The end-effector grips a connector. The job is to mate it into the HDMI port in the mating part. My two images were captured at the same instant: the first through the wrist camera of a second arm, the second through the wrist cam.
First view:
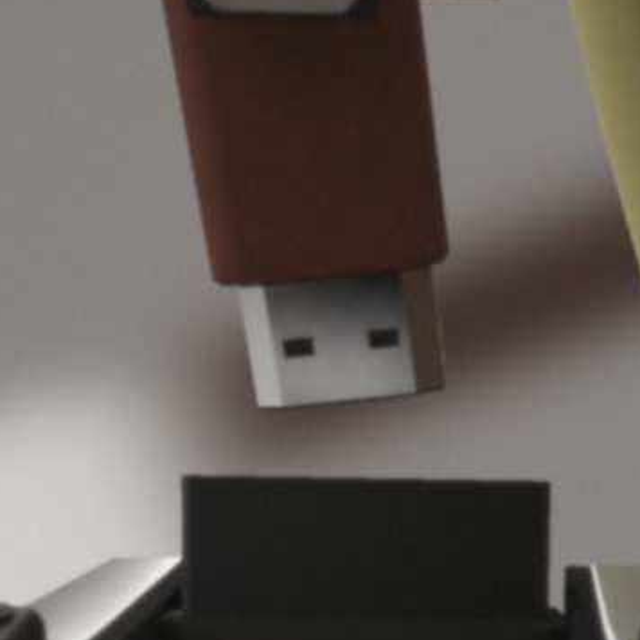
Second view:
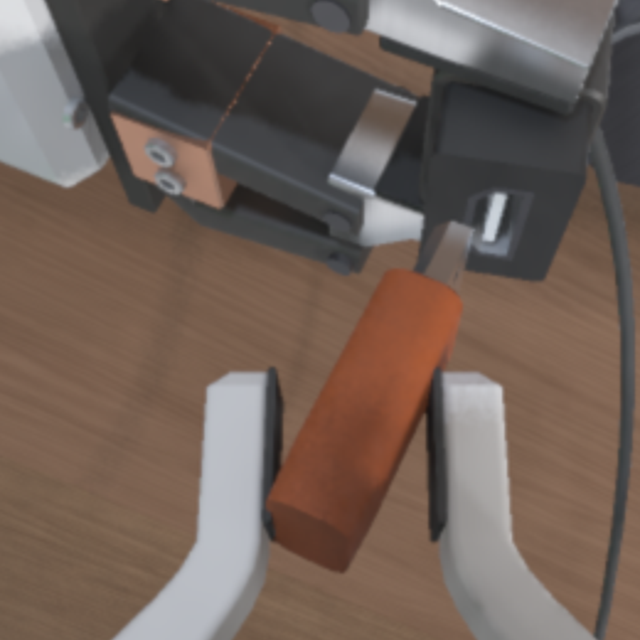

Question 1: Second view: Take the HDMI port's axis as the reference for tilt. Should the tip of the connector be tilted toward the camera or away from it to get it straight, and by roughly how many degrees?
Toward the camera, 7.6°
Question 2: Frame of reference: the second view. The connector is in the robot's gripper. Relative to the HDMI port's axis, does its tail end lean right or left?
Left
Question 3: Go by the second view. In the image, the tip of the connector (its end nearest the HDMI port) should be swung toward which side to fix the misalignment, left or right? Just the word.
left
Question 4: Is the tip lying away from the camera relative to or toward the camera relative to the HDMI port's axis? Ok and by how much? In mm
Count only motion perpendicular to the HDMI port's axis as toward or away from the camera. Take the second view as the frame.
2 mm toward
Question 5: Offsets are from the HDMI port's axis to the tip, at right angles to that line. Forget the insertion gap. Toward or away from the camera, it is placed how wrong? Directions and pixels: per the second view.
Too much toward the camera
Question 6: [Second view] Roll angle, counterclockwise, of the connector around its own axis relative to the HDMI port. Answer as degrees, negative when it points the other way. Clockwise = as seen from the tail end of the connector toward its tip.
0.6
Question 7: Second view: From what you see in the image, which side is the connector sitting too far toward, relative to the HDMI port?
The left
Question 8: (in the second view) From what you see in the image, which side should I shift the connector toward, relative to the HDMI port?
The right
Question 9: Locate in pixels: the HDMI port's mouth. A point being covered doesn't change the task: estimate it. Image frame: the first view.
(379, 483)
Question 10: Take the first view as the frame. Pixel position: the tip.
(353, 398)
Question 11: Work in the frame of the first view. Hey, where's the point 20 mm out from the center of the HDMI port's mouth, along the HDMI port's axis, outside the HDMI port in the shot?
(381, 226)
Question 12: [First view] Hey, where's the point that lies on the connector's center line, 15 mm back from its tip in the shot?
(321, 186)
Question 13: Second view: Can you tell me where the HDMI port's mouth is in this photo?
(493, 224)
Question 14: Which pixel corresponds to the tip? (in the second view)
(449, 255)
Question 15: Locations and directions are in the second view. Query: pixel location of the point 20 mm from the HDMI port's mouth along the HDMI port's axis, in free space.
(472, 373)
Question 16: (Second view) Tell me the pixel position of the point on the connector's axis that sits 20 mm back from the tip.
(381, 390)
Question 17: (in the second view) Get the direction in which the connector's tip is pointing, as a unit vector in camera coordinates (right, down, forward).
[0.42, -0.77, 0.47]
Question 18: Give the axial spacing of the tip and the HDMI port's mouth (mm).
6
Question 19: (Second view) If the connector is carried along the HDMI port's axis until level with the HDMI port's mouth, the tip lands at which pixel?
(455, 212)
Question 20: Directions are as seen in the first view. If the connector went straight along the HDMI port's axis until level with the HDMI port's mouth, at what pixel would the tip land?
(352, 480)
